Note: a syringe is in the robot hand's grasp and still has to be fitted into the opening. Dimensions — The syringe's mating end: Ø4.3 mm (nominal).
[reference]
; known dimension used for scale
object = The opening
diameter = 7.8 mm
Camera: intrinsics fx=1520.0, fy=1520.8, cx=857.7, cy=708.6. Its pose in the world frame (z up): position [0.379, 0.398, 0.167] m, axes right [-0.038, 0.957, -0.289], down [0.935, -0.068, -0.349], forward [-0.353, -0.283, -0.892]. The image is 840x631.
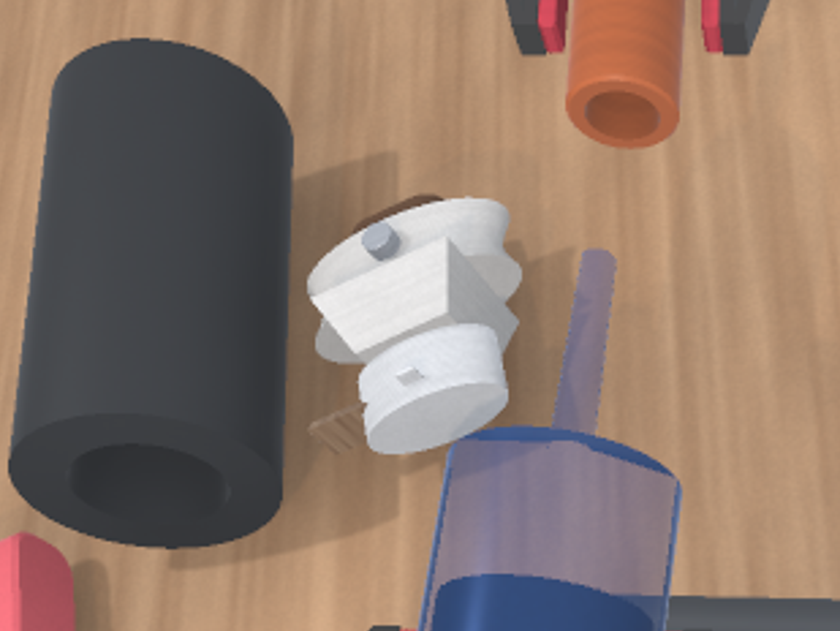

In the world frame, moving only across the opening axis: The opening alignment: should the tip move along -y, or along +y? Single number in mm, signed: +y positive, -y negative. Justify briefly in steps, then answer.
Move right ≈ 1.4 mm, along [-0.04, 0.88, -0.47]
Move to the far side ≈ 0.1 mm, along [-0.08, -0.47, -0.88]
y: 1.4 × 0.88 + 0.1 × -0.47 = 1.2 mm
Final answer: 1.2
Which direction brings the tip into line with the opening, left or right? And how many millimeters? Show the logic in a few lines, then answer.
Tip at (599, 257), opening at (622, 115)
Gap along the axis ≈ 17.0 mm
Pushed straight in, it lands at (608, 113)
Its miss has a component of 13.7 px left
Scale that way ≈ 9.81 px/mm
Offset = 13.7 / 9.81 = 1.4 mm
Final answer: right, 1.4 mm
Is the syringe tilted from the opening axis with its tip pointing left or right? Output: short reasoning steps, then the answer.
Tip at (599, 257)
30 mm back along its center line: (557, 535)
If it were straight, that would be at (581, 535)
The difference has a component of 23.1 px left
At about 10.68 px/mm, that's 23.1 / 10.68 = 2.2 mm
Its rear end leans asin(2.2 / 30) = 4° that way, so its tip points right
Final answer: right
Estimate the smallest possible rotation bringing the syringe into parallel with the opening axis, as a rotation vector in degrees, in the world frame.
[0, 1, 4]
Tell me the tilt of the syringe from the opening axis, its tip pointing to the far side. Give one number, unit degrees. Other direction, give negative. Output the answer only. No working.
-1
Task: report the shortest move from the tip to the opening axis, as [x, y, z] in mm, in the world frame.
[-0.1, 1.2, -0.8]
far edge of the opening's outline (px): (620, 139)
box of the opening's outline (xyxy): [584, 91, 660, 139]
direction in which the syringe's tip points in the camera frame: [0.09, -0.96, 0.26]
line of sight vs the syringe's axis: 60°
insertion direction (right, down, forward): [0.01, -0.96, 0.27]
